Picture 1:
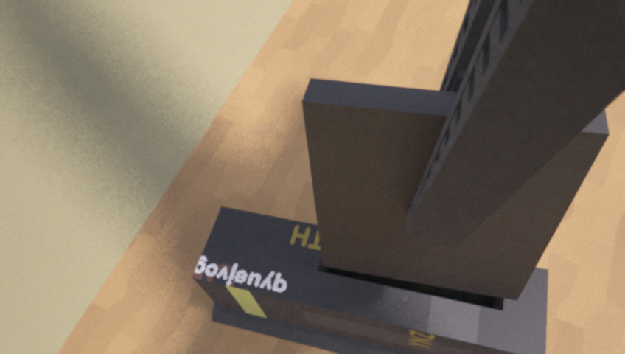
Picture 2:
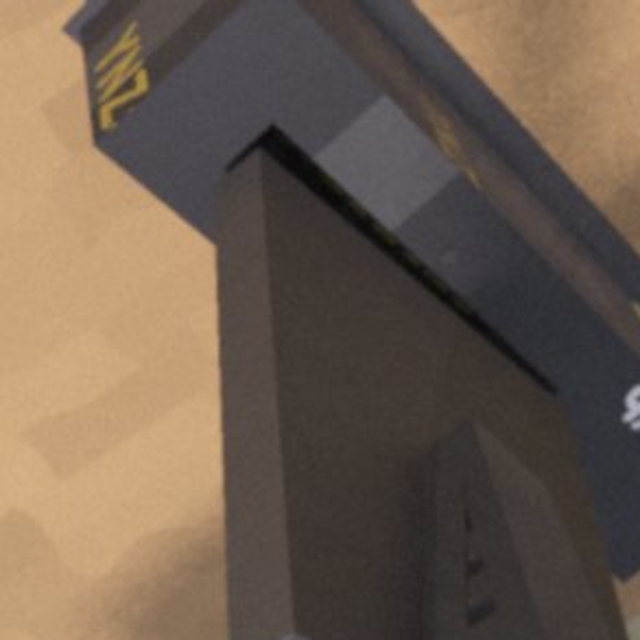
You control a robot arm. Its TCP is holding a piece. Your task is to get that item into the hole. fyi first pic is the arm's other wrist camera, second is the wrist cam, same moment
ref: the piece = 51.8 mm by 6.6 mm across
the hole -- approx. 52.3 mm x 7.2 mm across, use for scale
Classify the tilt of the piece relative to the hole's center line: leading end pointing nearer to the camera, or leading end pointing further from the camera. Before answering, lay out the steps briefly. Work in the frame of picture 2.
If it were straight, the piece would be seen about 36° from end-on
It's seen about 39° from end-on
Its tail end leans 39 - 36 = 3° further from the camera, so its leading end points nearer to the camera
Answer: Nearer
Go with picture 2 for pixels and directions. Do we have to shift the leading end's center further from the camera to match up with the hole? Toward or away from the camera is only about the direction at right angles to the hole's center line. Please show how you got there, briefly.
Picture 2: leading end at (406, 307), hole at (407, 289)
Picture 1: leading end at (417, 272), hole at (408, 278)
Let g be the gap along the axis, d the offset away from picture 2's camera, and s the offset to the right in picture 2
s ≈ -0.9 mm
In picture 2 it looks 1.9 mm out along the axis: 0.58 g + 0.82 d = 1.9
In picture 1 it looks 2.2 mm across the axis (right is positive): -0.9 d - 0.43 s = 2.2
Solving: g = 6.1 mm, d = -2.0 mm
Answer: Yes
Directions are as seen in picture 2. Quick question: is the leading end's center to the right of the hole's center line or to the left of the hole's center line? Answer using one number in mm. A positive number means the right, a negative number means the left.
-0.9
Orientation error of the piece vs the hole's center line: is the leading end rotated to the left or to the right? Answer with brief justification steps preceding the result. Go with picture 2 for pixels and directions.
Leading end at (406, 307)
20 mm back along its center line: (427, 430)
If it were straight, that would be at (447, 417)
The difference has a component of 23.2 px to the left
At about 9.77 px/mm, that's 23.2 / 9.77 = 2.4 mm
Its tail end leans asin(2.4 / 20) = 7° that way, so its leading end points to the right
Answer: Right
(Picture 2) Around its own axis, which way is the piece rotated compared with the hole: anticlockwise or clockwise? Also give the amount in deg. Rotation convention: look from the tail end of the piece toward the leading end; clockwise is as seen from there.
2° anticlockwise
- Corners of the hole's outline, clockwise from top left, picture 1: (323, 248), (505, 286), (503, 311), (317, 270)
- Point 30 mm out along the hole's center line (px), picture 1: (414, 232)
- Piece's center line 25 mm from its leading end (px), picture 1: (426, 221)
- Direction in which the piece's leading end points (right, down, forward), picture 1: [0.08, 0.63, 0.77]
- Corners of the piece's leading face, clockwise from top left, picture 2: (212, 186), (258, 146), (567, 408), (525, 437)
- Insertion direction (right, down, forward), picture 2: [-0.26, -0.66, 0.70]
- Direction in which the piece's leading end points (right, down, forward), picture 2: [-0.15, -0.73, 0.67]
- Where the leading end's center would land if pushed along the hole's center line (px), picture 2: (395, 278)
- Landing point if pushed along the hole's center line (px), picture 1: (415, 279)
